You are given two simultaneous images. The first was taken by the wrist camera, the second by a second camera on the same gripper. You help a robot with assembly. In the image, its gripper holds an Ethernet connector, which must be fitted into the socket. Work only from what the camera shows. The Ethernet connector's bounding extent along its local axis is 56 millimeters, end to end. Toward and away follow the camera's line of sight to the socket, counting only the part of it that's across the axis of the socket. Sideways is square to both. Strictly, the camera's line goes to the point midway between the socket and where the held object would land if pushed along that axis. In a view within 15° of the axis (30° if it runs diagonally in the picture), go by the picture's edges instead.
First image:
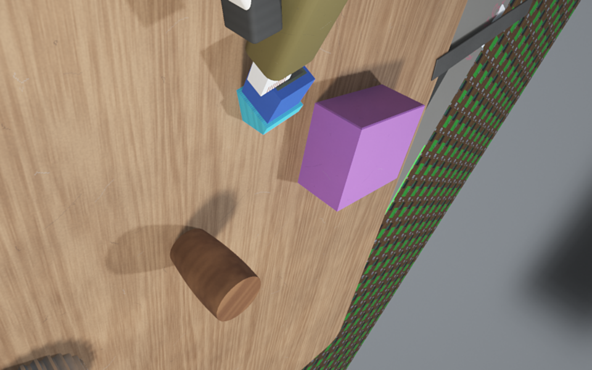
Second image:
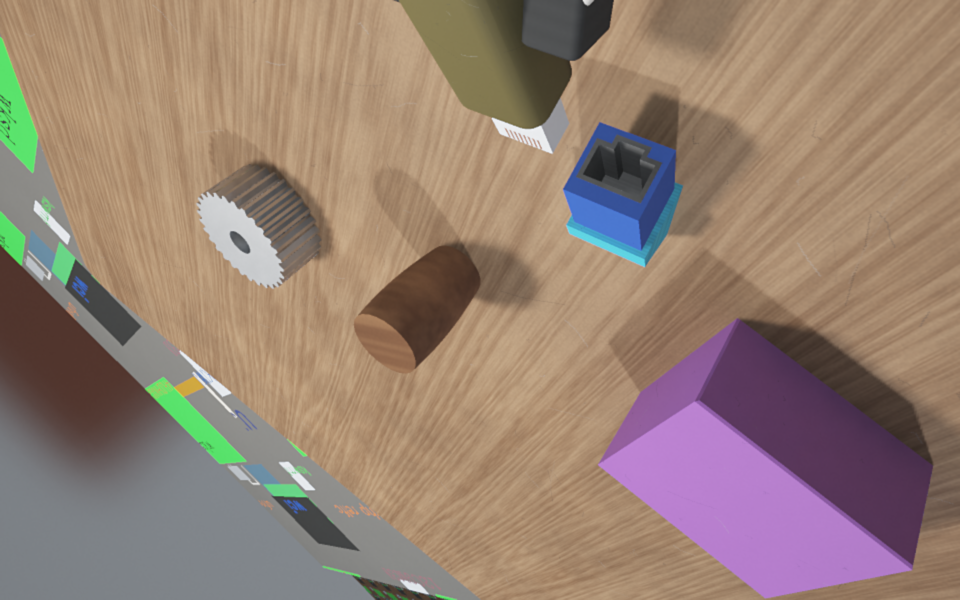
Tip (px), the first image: [268, 79]
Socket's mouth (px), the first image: [284, 71]
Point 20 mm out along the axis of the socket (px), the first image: [303, 36]
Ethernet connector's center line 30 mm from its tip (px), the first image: [295, 16]
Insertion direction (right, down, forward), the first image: [-0.32, 0.29, 0.90]
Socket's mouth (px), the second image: [618, 170]
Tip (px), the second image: [534, 129]
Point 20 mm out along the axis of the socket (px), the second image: [611, 120]
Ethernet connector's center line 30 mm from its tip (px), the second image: [489, 28]
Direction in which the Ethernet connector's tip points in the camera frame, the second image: [0.30, 0.26, 0.92]
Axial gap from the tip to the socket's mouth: 12.6 mm
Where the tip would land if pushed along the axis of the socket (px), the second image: [545, 158]
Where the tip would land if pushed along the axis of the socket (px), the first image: [258, 98]

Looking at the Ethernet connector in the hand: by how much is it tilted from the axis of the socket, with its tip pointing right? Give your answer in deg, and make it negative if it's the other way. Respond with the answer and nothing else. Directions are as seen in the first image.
1

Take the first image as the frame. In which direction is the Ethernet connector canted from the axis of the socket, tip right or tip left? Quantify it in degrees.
Right, 1°

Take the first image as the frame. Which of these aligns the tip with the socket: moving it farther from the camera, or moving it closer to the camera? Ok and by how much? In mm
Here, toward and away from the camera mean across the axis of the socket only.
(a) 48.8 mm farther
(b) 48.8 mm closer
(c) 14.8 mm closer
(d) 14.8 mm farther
d

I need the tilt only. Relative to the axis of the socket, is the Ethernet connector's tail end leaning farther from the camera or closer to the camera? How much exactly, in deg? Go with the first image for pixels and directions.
Closer, 2°

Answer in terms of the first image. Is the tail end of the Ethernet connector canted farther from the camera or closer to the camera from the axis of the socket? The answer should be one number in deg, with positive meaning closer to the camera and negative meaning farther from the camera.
2

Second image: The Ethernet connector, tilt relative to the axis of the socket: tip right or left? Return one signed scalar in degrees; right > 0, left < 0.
2
